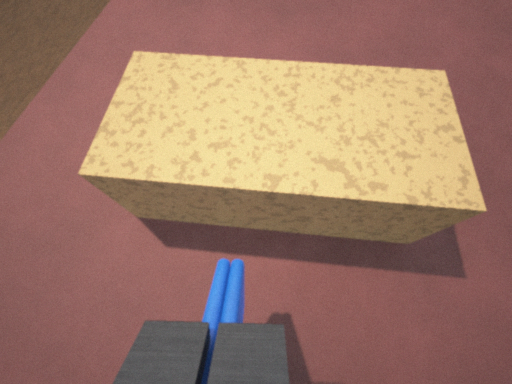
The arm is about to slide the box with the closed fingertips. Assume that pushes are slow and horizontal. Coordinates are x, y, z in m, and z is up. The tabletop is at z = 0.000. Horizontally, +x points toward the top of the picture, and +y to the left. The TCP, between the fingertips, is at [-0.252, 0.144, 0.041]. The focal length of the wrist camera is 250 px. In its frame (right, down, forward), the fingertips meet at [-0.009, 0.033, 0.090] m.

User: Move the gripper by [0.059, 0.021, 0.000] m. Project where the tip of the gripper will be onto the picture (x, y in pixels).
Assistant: [192, 148]

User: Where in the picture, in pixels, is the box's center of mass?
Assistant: [275, 150]

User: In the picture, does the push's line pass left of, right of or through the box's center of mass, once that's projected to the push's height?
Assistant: Left of it

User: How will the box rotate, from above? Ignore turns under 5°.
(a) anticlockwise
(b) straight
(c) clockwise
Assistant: c

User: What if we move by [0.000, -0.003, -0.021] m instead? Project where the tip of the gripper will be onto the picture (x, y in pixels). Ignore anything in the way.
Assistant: [243, 288]

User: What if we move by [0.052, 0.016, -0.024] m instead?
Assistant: [210, 185]

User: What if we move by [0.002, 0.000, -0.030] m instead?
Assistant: [238, 284]

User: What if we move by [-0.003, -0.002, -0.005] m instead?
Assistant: [237, 293]

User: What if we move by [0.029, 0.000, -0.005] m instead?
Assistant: [235, 214]
